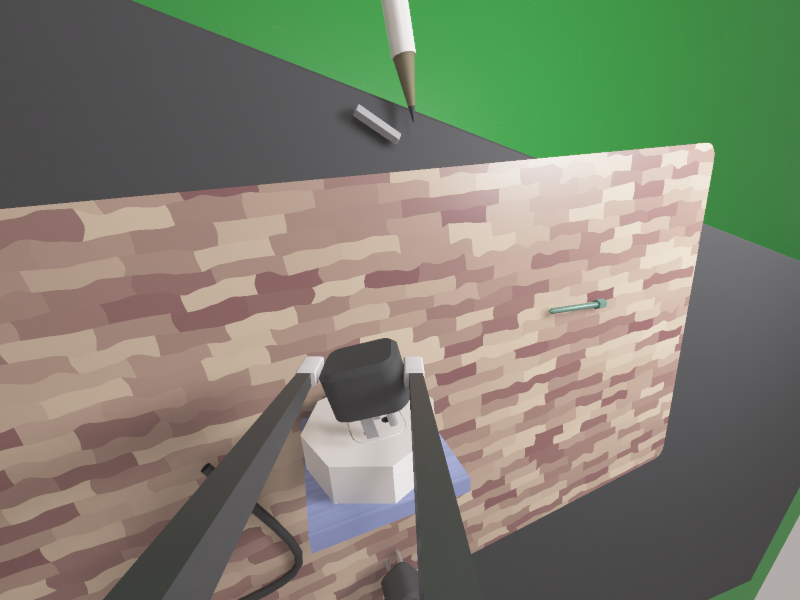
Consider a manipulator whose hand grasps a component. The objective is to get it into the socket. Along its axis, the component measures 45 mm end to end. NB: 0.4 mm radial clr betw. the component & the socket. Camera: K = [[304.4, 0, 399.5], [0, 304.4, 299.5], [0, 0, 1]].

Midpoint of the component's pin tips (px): [383, 426]
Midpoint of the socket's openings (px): [376, 422]
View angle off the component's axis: 50°
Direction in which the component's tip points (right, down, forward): [0.25, 0.90, 0.34]
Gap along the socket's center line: 7.1 mm
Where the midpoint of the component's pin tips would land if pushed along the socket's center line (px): [384, 437]
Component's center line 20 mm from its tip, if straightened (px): [380, 393]

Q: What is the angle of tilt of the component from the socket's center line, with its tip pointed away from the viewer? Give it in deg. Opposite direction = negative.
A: 3

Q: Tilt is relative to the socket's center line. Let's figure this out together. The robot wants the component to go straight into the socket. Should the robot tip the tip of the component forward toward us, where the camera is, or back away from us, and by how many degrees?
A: Forward toward us, 3 degrees.

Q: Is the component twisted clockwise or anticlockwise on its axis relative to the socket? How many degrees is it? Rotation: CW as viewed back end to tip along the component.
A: 20° clockwise

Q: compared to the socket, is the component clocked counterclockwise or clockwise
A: clockwise

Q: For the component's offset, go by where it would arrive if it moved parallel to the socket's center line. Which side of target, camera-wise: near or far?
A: Near.
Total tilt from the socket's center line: 12°
